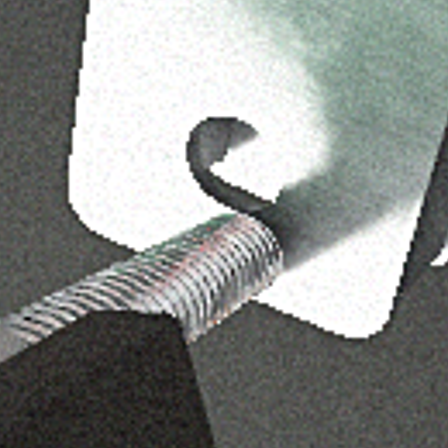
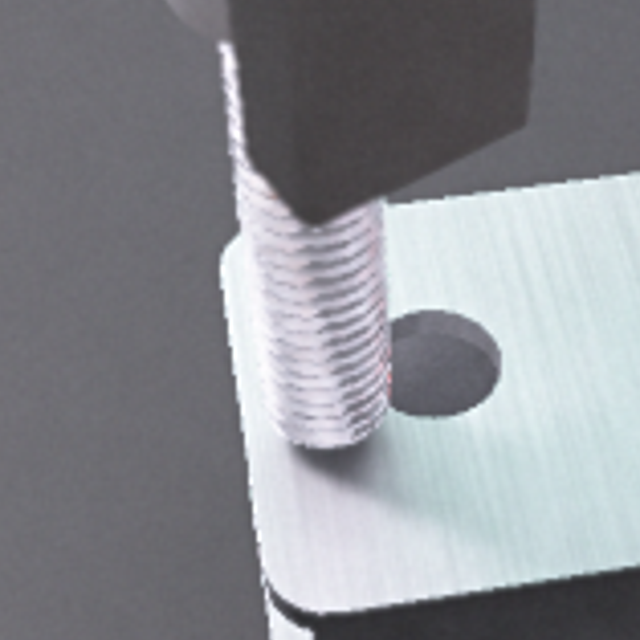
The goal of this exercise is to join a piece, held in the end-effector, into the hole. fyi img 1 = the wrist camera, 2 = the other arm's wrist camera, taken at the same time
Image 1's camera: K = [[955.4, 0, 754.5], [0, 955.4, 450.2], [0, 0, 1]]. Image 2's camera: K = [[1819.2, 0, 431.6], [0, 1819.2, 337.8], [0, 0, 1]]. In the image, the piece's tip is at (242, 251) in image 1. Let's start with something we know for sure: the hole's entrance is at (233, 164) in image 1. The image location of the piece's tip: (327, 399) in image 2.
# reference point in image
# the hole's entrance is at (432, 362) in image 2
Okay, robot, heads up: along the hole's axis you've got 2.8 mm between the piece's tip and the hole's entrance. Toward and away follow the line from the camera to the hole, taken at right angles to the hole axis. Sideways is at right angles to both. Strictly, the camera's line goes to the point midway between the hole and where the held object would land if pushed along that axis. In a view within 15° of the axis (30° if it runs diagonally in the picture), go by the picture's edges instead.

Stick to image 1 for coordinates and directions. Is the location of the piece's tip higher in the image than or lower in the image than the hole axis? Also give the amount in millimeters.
lower, 10.3 mm

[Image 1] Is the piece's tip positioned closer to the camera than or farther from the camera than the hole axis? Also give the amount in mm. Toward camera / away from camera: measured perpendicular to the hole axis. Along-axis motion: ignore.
farther, 5.1 mm

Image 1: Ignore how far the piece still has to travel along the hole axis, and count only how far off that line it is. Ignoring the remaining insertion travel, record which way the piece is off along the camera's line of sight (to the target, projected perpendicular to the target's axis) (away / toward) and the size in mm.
Away, 5.1 mm

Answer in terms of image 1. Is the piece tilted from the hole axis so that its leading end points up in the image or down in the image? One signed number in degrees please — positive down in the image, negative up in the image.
0
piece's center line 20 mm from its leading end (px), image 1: (160, 299)
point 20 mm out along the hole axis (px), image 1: (150, 200)
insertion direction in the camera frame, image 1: [0.02, -0.48, 0.88]
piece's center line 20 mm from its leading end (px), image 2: (315, 250)
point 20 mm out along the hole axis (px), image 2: (432, 218)
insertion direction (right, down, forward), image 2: [0.00, 0.63, 0.78]
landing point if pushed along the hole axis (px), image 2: (329, 417)
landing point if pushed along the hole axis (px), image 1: (252, 245)

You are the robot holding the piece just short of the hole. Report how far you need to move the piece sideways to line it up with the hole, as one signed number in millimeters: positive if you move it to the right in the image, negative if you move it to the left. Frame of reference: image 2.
+9.8 mm

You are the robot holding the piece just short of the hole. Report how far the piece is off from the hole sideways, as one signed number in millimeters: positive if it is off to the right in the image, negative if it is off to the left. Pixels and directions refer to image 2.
-9.8 mm
